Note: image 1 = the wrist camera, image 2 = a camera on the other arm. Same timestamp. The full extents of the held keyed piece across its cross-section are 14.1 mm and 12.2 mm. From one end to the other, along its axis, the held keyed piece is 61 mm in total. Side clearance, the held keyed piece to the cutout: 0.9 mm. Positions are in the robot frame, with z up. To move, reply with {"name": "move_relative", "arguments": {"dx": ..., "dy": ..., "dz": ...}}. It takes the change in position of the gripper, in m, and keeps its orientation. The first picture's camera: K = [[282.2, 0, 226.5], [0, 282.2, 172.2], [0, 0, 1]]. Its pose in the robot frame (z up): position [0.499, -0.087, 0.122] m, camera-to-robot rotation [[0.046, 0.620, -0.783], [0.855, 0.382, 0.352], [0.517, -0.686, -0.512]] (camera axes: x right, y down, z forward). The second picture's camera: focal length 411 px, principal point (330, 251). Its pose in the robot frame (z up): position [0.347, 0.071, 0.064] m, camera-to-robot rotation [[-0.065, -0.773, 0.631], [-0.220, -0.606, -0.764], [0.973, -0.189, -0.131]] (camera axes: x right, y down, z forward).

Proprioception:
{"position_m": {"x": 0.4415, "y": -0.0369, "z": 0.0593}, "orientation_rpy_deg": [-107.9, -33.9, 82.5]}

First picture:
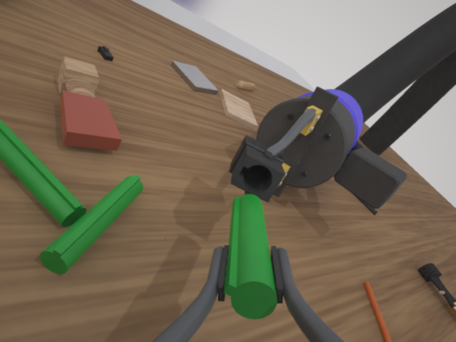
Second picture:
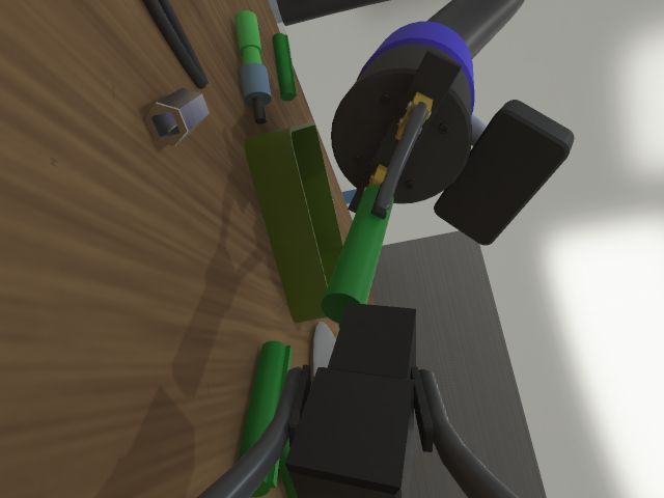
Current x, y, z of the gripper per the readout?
{"x": 0.4415, "y": -0.0369, "z": 0.0593}
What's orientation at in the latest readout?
[-107.9, -33.9, 82.5]
